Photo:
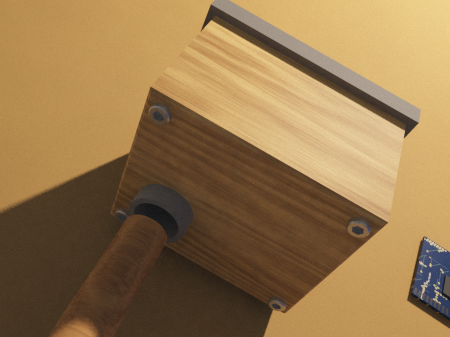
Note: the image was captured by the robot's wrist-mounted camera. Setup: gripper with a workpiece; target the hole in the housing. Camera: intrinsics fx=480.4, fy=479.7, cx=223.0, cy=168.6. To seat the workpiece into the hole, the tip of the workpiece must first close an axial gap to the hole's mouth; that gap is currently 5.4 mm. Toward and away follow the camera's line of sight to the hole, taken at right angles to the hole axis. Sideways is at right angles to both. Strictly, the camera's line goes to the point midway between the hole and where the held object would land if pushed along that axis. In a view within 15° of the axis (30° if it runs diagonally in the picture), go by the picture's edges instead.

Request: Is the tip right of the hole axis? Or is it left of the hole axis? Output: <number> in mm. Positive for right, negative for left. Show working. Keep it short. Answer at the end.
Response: Tip at (146, 230), hole at (156, 221)
Gap along the axis ≈ 5.4 mm
Pushed straight in, it lands at (154, 218)
Its miss has a component of 2.8 px left
Scale that way ≈ 3.12 px/mm
Offset = 2.8 / 3.12 = 0.9 mm
Final answer: -0.9

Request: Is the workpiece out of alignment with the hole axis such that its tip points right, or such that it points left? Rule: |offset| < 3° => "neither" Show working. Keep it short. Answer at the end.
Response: Tip at (146, 230)
30 mm back along its center line: (96, 311)
If it were straight, that would be at (93, 310)
The difference has a component of 3.2 px right
At about 3.73 px/mm, that's 3.2 / 3.73 = 0.9 mm
Its tail end leans asin(0.9 / 30) = 2° that way, so its tip points left
Final answer: neither
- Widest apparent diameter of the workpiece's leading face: 46 px
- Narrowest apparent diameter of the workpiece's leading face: 25 px
